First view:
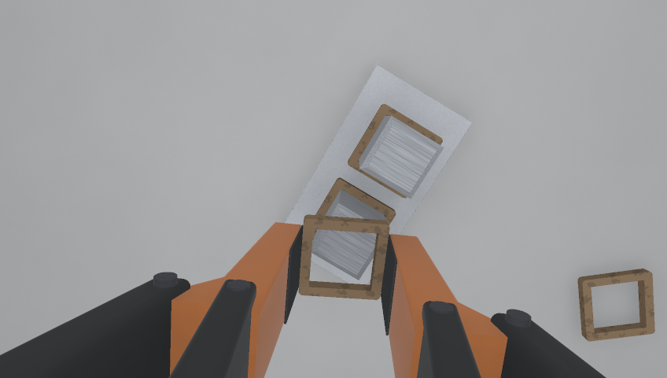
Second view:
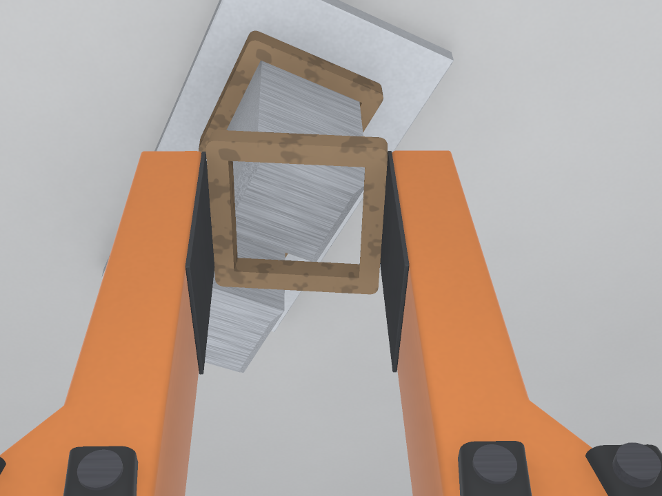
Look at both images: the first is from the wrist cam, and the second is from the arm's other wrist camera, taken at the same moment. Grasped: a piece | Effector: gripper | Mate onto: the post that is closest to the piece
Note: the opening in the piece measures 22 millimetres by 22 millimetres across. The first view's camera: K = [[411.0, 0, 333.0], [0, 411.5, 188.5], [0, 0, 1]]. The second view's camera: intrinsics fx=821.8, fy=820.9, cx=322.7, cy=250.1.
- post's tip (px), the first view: (348, 243)
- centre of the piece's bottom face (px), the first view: (342, 255)
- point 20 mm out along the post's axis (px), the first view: (347, 263)
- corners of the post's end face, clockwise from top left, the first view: (340, 211), (381, 236), (356, 275), (316, 251)
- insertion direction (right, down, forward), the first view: [0.06, -0.17, 0.98]
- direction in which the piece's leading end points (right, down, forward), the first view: [-0.03, -0.30, 0.95]
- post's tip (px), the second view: (288, 212)
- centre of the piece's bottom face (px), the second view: (298, 208)
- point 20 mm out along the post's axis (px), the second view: (287, 291)
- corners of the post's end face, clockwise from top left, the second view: (263, 159), (353, 193), (311, 259), (225, 230)
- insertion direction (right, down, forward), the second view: [-0.03, -0.67, 0.75]
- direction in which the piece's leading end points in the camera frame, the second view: [0.06, -0.57, 0.82]
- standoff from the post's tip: 3 mm
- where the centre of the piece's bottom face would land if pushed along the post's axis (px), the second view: (298, 197)
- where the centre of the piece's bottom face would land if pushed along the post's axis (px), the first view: (342, 252)
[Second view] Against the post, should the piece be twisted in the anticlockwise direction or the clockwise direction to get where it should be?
clockwise
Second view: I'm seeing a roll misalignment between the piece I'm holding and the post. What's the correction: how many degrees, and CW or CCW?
25° CW
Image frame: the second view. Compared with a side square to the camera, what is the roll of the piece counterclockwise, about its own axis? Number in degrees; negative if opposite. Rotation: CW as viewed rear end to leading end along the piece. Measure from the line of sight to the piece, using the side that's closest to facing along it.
8
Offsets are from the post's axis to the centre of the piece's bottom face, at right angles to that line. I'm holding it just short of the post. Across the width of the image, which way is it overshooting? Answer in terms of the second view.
To the right.
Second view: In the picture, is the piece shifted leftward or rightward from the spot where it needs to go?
It's shifted rightward.
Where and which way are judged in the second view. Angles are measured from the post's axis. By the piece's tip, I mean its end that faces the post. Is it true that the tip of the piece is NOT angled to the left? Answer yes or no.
yes
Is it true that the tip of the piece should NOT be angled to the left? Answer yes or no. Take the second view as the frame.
no
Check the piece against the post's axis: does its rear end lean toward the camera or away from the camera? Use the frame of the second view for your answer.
toward
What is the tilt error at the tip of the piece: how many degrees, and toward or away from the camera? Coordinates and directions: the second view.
7° away from the camera
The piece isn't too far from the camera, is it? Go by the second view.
No, it isn't.
